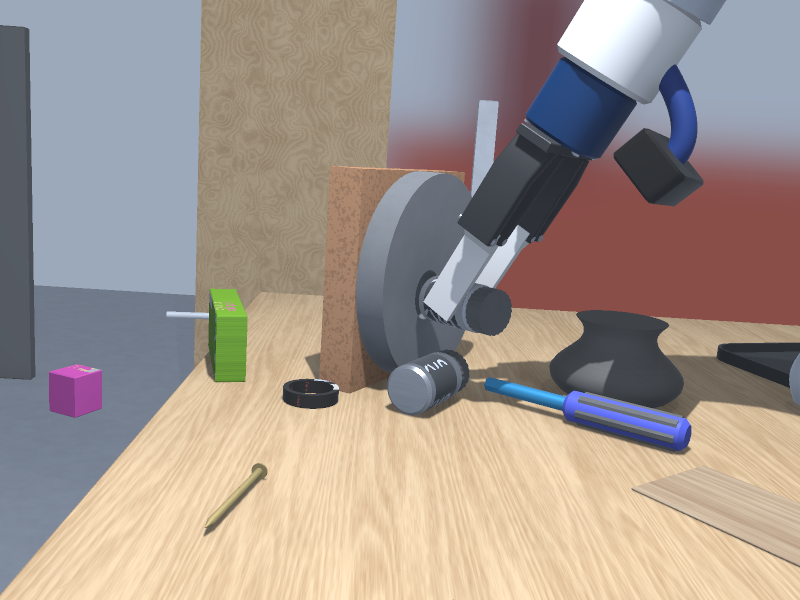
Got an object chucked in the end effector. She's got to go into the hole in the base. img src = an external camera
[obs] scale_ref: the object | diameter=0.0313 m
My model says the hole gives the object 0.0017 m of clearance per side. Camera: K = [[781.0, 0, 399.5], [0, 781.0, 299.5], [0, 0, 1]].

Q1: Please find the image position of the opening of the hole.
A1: [427, 294]
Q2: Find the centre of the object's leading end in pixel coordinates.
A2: [434, 297]
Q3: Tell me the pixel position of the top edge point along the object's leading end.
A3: [438, 278]
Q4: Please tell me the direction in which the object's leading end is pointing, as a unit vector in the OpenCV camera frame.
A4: [-0.63, -0.17, 0.76]
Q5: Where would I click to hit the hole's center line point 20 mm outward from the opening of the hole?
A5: [453, 299]
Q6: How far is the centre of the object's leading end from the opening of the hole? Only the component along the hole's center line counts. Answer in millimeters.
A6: 8 mm
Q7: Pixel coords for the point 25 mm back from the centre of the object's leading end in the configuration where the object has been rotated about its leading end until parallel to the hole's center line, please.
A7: [467, 303]
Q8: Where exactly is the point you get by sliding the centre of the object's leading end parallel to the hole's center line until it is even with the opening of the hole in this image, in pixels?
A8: [423, 296]
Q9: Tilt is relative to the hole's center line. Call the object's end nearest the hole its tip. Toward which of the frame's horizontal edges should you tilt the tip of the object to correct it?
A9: Toward the bottom edge
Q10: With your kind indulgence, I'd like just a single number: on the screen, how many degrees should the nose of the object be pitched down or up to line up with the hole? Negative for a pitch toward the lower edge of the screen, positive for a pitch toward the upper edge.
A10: -2.8°
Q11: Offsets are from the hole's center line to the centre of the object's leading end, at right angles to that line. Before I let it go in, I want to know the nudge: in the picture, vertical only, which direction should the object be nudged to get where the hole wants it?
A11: Up
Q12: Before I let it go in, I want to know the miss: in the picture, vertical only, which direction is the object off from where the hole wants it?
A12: Down
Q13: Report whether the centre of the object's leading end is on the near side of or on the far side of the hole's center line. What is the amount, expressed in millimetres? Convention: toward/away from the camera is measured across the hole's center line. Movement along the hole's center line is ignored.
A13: 5 mm to the near side
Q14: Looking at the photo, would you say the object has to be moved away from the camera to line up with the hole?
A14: Yes
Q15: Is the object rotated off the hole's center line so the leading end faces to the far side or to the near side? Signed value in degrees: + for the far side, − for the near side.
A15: 20.1
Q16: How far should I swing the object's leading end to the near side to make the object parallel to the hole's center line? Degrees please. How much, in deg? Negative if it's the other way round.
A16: 20.1
